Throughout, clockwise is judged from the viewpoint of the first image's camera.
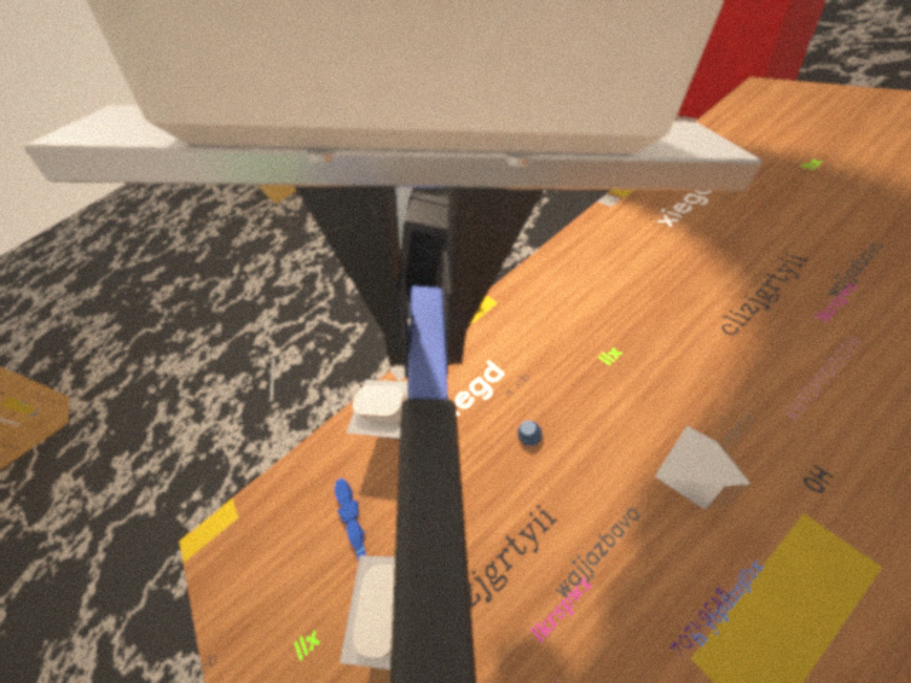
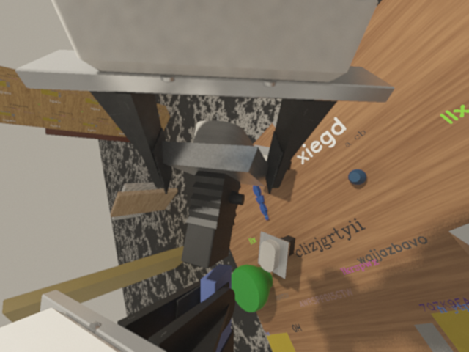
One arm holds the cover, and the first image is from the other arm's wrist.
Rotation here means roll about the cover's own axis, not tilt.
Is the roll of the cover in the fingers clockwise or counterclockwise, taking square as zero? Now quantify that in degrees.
22 deg counterclockwise
